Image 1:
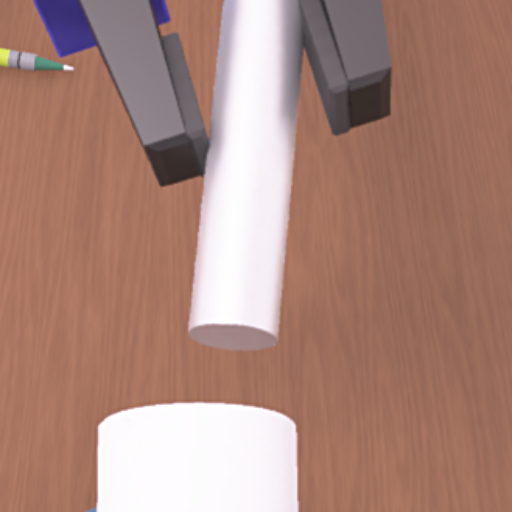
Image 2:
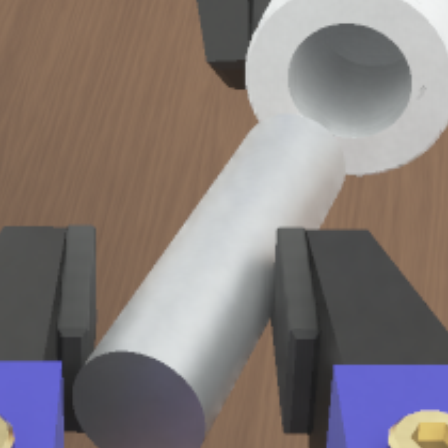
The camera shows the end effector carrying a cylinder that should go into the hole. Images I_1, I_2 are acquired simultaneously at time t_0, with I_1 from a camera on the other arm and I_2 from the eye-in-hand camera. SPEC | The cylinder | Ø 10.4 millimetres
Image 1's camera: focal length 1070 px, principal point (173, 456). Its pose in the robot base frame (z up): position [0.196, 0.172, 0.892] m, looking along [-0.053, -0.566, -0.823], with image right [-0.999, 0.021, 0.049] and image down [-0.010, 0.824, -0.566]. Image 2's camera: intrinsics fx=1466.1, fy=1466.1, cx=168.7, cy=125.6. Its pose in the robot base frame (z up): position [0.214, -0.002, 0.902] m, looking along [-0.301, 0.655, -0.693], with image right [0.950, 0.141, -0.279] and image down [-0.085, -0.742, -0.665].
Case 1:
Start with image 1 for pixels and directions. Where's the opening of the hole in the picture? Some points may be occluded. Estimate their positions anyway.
(197, 426)
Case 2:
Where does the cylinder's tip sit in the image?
(232, 337)
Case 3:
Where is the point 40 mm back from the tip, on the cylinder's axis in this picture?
(263, 27)
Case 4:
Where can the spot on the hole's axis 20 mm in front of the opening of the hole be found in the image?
(196, 256)
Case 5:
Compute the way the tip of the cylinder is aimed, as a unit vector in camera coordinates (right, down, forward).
[-0.10, 0.98, -0.18]
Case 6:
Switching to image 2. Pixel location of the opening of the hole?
(349, 81)
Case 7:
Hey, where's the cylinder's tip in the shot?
(293, 162)
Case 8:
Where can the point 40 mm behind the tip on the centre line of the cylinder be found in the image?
(149, 394)
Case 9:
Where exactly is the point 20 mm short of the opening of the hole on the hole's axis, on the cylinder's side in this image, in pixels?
(319, 168)
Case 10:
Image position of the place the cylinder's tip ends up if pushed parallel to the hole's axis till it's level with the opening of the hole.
(311, 114)
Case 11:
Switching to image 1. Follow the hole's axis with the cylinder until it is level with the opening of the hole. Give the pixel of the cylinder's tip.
(233, 433)
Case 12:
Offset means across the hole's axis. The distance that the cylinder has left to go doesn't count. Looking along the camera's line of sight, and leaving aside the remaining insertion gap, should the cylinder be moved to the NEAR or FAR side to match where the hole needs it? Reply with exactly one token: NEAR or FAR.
NEAR
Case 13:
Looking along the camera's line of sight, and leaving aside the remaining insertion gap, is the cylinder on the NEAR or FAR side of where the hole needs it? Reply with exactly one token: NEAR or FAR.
FAR
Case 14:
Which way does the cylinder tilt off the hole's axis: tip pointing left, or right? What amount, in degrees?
Left, 6°
